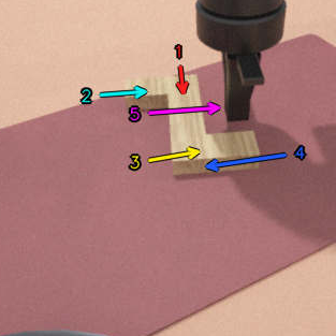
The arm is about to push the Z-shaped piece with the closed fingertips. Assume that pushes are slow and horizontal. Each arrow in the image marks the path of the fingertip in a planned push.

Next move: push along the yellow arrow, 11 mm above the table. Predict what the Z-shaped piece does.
It slides, and turns counterclockwise by about 20° (seen from above).
